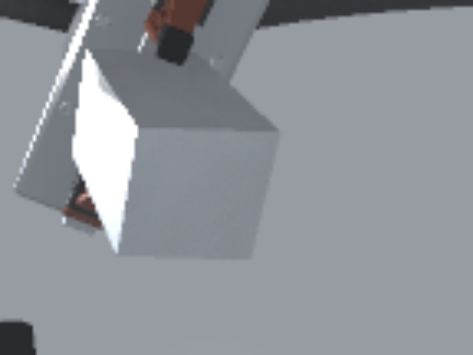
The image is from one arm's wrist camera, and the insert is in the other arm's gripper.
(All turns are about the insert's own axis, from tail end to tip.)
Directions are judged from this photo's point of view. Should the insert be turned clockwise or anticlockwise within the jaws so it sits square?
clockwise
